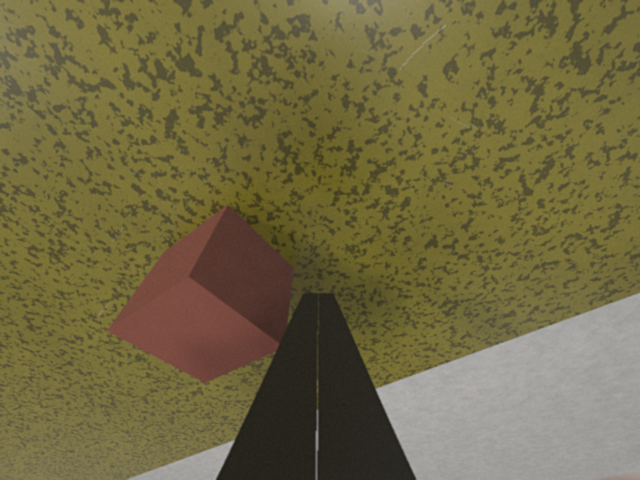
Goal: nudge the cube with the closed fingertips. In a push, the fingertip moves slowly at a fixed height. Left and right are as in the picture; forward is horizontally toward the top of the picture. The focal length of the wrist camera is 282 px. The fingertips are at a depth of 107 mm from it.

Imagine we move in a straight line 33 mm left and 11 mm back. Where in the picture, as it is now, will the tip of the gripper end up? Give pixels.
[236, 315]

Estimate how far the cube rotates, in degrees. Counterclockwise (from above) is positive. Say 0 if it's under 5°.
0
